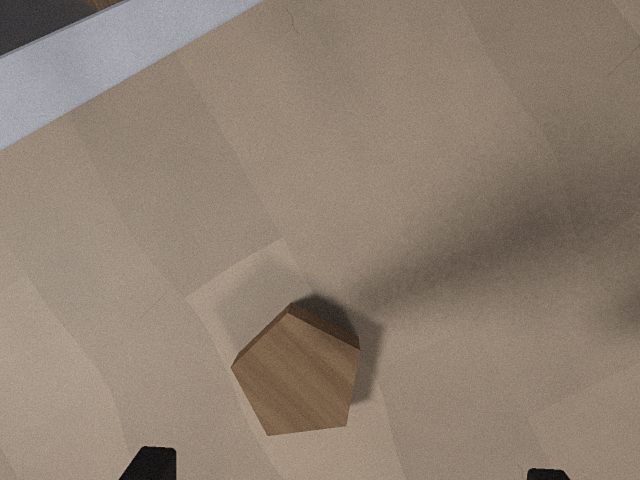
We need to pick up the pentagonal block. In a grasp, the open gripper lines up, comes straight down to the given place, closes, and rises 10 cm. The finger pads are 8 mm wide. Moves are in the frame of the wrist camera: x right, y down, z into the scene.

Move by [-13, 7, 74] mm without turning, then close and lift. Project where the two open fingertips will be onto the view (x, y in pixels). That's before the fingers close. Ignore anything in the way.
[195, 402] and [414, 414]

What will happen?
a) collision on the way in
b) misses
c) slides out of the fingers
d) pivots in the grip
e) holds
e

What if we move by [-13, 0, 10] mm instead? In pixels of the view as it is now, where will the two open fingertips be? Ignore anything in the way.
[141, 450] and [462, 468]

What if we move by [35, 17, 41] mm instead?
[318, 463] and [581, 478]
